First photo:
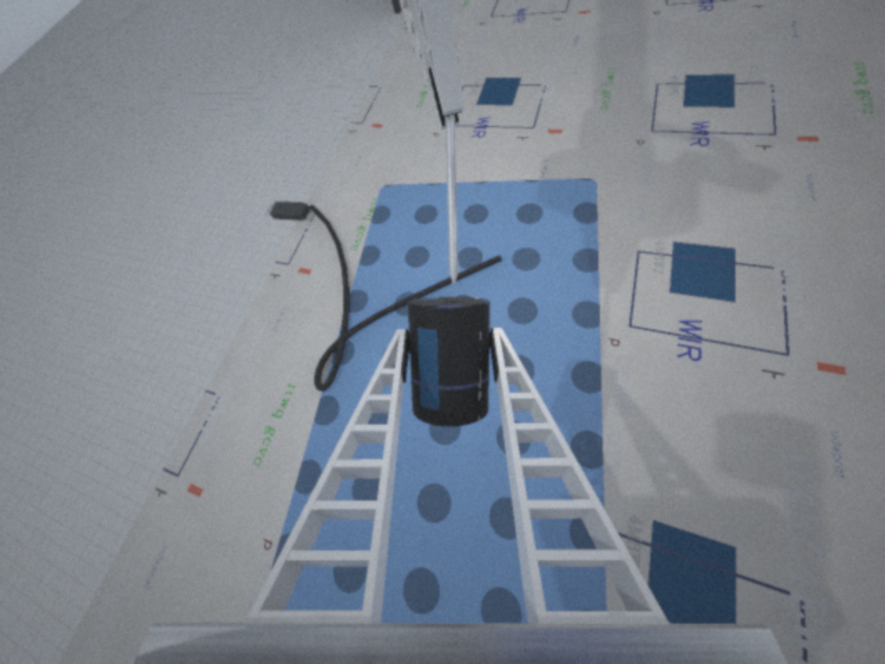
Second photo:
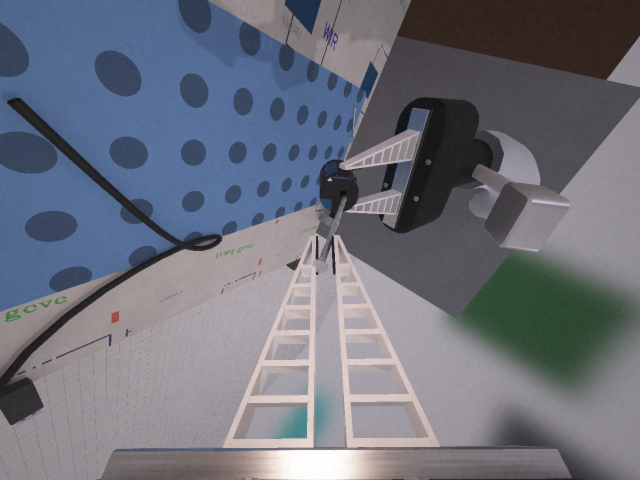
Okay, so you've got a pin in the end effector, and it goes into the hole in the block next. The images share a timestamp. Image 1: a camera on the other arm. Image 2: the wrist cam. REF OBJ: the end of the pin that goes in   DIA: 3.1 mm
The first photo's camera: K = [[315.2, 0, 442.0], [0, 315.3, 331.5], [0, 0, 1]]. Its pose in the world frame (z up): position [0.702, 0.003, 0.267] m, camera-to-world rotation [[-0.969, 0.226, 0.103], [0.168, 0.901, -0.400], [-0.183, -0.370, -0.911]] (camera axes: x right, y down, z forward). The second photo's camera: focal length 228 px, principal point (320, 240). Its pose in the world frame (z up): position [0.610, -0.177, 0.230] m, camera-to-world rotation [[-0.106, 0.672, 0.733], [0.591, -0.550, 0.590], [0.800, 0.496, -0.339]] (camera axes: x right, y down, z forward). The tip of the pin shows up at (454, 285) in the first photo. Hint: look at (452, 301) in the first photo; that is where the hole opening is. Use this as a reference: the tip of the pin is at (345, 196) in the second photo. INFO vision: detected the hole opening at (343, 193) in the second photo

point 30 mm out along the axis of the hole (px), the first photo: (450, 210)
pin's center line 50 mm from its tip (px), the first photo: (450, 139)
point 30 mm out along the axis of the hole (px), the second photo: (346, 213)
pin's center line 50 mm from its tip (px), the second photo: (332, 232)
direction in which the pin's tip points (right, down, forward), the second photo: [0.23, -0.54, 0.81]
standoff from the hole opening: 5.6 mm
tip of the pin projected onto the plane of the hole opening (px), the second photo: (344, 193)
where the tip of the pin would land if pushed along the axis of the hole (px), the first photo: (454, 301)
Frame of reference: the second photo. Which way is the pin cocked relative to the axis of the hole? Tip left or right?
right
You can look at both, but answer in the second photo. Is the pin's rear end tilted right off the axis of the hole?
no
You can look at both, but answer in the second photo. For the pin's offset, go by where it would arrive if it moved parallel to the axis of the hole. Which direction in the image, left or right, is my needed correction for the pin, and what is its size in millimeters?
Left, 1.3 mm
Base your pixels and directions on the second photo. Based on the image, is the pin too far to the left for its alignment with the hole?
No
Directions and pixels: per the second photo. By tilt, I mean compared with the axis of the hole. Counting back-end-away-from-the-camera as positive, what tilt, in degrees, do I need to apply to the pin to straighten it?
4 degrees
